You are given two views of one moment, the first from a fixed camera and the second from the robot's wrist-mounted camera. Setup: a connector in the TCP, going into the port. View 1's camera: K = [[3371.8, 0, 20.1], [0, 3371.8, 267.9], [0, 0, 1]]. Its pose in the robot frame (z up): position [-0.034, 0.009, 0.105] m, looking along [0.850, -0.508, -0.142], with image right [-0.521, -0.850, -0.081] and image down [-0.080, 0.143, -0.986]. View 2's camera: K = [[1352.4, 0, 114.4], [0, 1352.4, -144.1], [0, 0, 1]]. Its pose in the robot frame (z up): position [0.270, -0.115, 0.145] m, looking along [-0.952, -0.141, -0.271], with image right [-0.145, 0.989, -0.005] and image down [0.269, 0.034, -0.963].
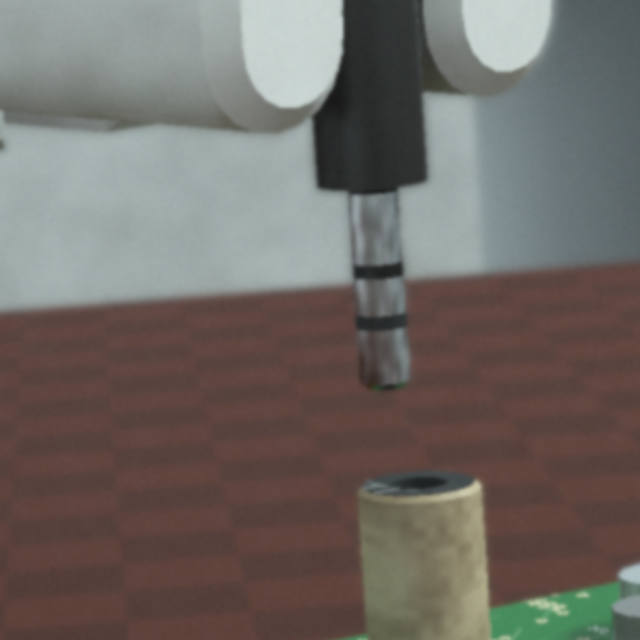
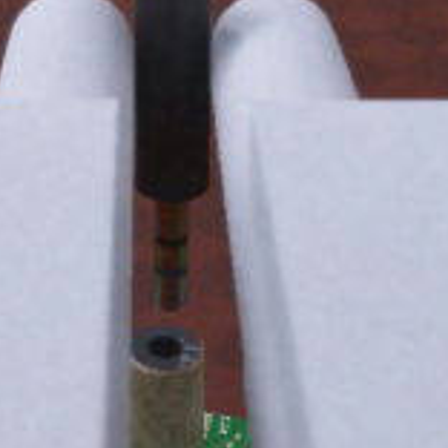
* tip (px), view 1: x=385, y=387
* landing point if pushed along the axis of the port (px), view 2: x=170, y=359
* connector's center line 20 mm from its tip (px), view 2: x=172, y=129
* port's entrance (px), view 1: x=418, y=483
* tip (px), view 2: x=171, y=304
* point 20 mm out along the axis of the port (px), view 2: x=166, y=178
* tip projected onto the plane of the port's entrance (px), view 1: x=392, y=481
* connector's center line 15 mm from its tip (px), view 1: x=371, y=169
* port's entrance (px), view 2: x=165, y=347
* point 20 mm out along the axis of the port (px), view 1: x=399, y=192
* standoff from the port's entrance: 6.6 mm
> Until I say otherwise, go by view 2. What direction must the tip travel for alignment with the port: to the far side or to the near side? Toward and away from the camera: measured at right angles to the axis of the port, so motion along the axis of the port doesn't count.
far side
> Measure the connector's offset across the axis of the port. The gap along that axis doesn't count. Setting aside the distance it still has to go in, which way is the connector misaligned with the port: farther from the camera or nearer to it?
Nearer
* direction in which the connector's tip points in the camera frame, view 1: [0.08, 0.99, 0.14]
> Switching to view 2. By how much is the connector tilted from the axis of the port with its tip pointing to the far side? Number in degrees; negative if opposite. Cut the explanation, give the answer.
0
